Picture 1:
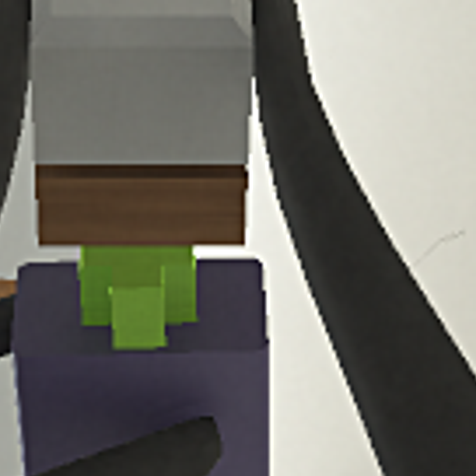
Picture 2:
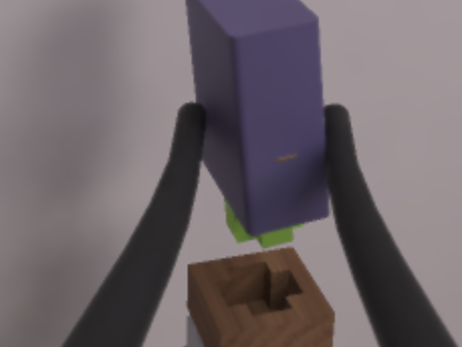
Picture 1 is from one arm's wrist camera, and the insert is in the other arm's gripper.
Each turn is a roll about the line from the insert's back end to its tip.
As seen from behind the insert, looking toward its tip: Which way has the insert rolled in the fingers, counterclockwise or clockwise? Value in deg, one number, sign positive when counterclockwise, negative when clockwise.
19
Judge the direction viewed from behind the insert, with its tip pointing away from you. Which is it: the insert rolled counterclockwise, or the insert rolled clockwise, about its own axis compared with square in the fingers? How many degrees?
Counterclockwise, 19 degrees
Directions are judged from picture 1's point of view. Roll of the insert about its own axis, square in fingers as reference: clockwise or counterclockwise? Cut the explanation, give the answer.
Clockwise
